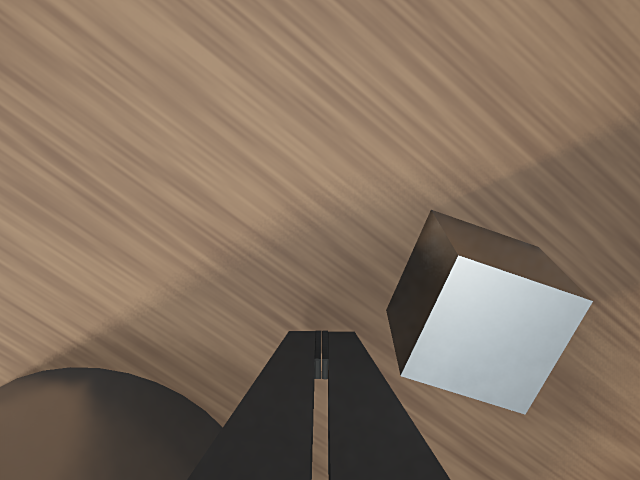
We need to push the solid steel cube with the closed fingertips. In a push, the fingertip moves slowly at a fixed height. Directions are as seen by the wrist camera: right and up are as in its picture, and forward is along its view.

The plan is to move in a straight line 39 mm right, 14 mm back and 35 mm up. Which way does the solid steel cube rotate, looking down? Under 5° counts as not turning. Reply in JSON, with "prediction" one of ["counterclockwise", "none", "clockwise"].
{"prediction": "clockwise"}

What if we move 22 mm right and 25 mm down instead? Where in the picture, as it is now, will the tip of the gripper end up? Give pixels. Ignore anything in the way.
[397, 425]
